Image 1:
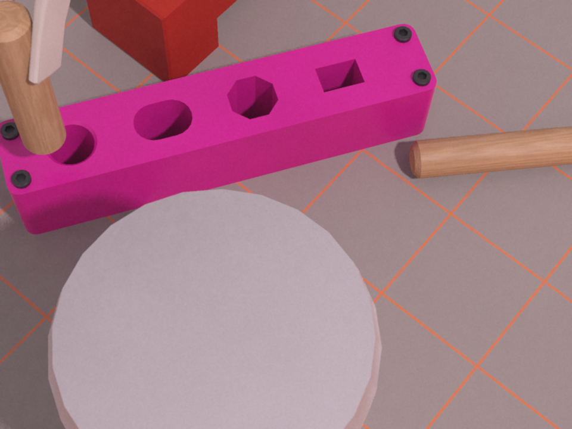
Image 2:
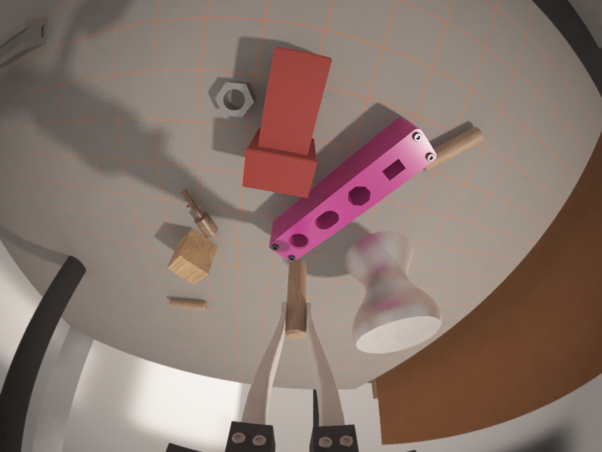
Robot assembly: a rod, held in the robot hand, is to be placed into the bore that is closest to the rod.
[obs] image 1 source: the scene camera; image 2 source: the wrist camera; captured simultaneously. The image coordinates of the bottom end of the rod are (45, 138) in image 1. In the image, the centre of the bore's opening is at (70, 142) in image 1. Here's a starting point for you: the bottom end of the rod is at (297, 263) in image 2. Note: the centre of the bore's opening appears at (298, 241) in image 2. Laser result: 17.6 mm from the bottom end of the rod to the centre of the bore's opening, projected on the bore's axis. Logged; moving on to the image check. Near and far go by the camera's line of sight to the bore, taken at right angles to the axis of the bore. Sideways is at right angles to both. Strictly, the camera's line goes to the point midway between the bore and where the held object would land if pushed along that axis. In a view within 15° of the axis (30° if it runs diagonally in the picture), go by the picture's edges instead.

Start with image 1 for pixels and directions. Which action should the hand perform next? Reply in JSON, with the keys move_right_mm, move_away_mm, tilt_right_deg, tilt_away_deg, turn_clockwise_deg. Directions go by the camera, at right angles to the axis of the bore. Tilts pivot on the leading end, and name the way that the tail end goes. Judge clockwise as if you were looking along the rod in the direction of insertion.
{"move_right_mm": 8.0, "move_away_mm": 6.3, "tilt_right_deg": 0, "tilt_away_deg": 0, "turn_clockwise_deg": 0}
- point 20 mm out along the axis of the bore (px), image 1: (61, 113)
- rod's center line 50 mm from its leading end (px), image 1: (16, 54)
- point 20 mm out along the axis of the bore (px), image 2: (297, 258)
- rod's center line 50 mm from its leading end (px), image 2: (296, 314)
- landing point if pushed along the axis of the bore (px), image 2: (297, 249)
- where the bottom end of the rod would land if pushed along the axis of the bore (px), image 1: (53, 163)
